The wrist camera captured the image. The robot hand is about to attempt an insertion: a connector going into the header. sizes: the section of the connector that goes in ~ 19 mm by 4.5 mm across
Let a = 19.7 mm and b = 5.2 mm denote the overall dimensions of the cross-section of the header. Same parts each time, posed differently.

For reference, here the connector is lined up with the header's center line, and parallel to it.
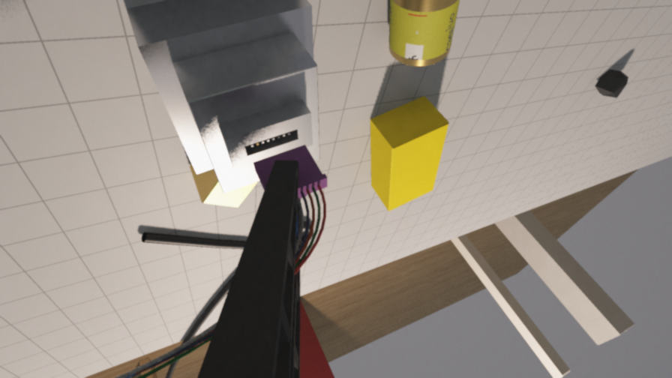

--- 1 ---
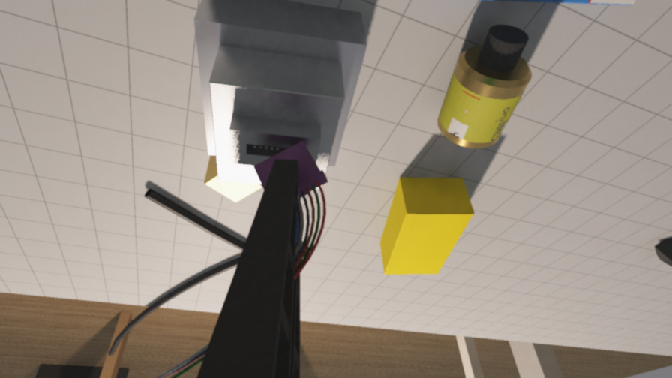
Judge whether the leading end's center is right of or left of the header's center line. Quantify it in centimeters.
Right, 0.2 cm

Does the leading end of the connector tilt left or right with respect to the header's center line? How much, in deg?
Left, 24°

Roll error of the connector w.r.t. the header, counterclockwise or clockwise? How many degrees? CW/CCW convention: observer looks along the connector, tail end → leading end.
Counterclockwise, 23°

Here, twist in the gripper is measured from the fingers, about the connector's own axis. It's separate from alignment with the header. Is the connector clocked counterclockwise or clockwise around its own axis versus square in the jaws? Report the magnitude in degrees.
Counterclockwise, 13°
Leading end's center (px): [279, 156]
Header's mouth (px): [274, 151]

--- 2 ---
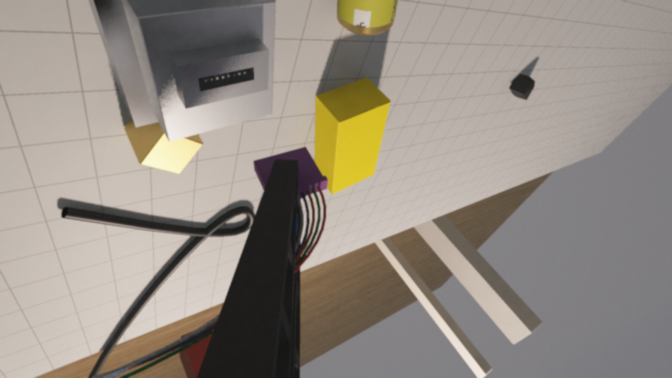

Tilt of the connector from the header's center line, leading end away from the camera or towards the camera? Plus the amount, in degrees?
Away, 3°

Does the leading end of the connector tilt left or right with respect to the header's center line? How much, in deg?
Right, 6°

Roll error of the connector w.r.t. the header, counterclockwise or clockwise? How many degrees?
Counterclockwise, 4°

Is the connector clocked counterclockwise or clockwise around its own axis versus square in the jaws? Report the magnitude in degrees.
Clockwise, 5°
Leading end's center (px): [280, 157]
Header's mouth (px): [227, 79]

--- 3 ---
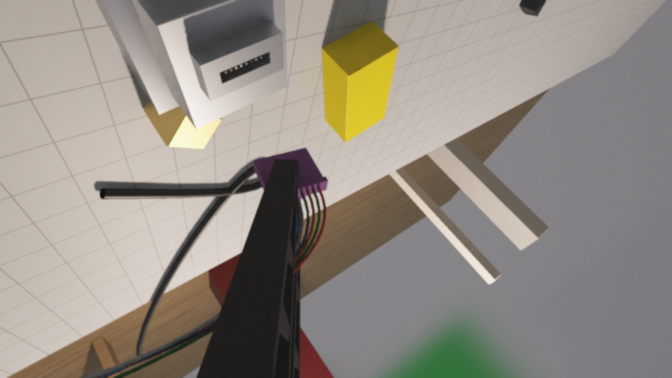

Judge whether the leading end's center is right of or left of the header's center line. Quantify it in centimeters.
Left, 1.1 cm

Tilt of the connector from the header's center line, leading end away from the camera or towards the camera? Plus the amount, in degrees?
Away, 12°

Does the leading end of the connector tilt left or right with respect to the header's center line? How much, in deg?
Right, 8°

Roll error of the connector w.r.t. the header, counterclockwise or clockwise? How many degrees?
Clockwise, 7°

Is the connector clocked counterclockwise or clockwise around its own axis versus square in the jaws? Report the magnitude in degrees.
Clockwise, 7°
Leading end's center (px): [280, 157]
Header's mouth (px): [246, 67]

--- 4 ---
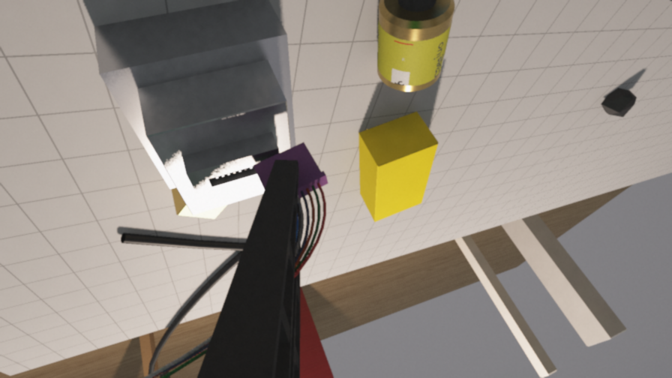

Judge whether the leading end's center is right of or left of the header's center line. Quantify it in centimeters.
Right, 1.6 cm

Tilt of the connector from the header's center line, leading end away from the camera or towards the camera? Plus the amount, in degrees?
Away, 3°

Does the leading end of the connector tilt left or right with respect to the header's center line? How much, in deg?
Left, 4°

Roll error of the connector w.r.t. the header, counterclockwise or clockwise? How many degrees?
Counterclockwise, 8°

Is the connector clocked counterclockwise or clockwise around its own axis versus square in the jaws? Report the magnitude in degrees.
Counterclockwise, 8°
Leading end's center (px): [279, 156]
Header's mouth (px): [238, 175]

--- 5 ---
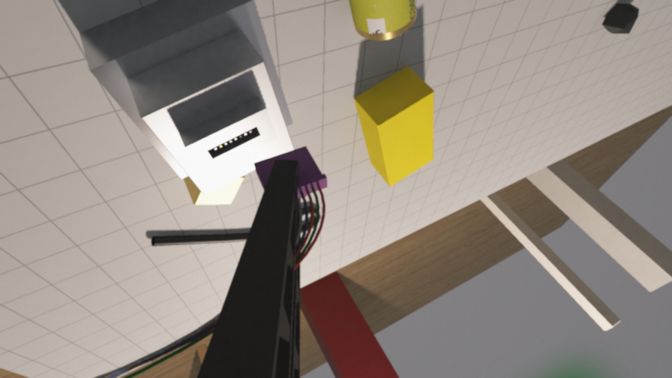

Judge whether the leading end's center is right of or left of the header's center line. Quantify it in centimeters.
Right, 1.1 cm

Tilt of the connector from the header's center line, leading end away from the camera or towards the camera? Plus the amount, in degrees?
Away, 3°

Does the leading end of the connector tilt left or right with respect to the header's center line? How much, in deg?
Right, 4°

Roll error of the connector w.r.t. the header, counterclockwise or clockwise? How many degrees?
Clockwise, 9°

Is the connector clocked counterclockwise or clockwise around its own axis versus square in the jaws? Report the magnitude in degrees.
0°
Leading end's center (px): [280, 158]
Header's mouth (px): [234, 142]
